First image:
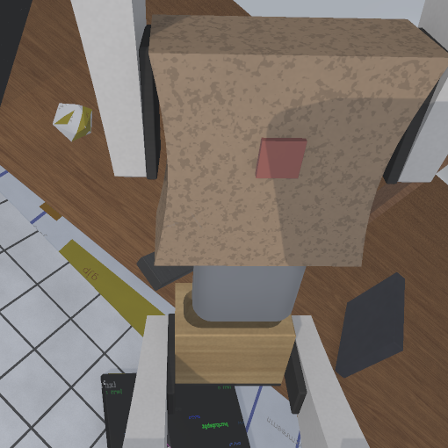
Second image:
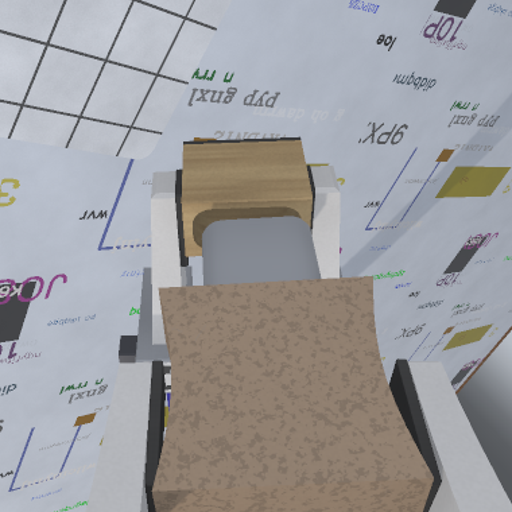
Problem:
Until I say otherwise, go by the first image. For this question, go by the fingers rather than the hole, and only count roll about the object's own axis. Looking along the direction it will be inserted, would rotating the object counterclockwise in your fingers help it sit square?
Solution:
No

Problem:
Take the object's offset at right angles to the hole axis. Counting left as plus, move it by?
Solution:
2.2 mm

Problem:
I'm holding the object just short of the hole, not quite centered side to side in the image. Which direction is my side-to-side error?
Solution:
Rightward.
